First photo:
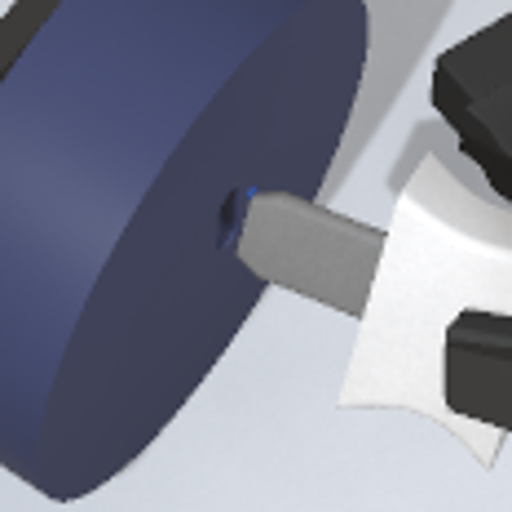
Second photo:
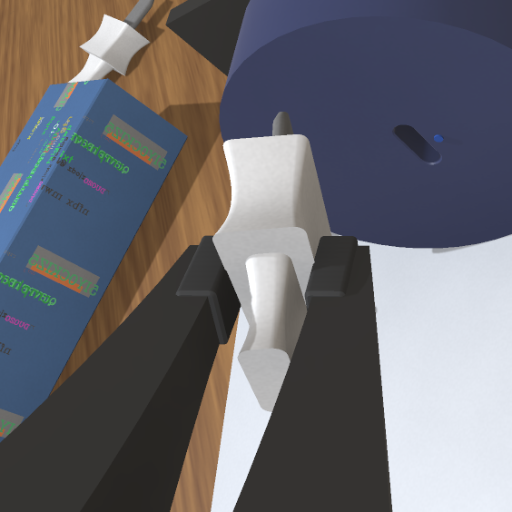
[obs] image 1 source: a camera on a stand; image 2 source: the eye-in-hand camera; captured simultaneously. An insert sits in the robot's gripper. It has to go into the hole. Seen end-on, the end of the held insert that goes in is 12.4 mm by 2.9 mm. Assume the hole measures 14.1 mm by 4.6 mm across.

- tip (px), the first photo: [246, 224]
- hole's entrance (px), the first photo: [228, 220]
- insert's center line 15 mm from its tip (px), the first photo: [358, 270]
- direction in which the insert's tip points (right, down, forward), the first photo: [-0.89, -0.33, 0.32]
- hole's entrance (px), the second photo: [417, 145]
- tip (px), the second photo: [286, 128]
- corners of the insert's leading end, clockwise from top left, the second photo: [276, 112], [287, 111], [296, 144], [285, 145]
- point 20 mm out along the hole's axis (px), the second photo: [409, 223]
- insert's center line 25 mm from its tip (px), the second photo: [281, 229]
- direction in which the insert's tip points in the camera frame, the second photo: [-0.09, -0.80, 0.59]
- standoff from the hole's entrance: 0.98 cm
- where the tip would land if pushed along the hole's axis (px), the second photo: [294, 90]
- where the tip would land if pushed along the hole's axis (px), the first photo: [181, 184]
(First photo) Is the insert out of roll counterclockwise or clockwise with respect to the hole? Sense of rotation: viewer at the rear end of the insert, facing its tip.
clockwise
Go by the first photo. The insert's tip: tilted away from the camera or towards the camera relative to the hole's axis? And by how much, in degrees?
4 degrees towards
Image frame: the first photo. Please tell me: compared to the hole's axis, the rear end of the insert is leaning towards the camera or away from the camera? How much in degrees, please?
4 degrees away
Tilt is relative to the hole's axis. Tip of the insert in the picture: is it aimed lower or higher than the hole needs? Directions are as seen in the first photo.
lower
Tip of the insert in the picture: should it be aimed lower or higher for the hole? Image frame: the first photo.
higher
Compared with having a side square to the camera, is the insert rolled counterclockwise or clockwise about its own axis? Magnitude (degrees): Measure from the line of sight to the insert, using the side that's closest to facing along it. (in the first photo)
31 degrees counterclockwise
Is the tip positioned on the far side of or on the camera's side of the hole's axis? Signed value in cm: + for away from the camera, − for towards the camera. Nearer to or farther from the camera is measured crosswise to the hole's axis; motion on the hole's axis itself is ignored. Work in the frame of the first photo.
-2.86
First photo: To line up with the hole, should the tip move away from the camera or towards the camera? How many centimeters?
2.86 cm away
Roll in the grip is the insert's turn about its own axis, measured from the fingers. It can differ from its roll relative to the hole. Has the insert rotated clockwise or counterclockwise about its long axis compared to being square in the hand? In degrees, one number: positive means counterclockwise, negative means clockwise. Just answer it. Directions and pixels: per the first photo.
0
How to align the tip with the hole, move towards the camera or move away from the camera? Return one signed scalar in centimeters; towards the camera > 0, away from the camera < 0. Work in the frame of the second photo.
-1.04
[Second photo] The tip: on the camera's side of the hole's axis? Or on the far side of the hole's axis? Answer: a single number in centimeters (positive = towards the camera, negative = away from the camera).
1.04
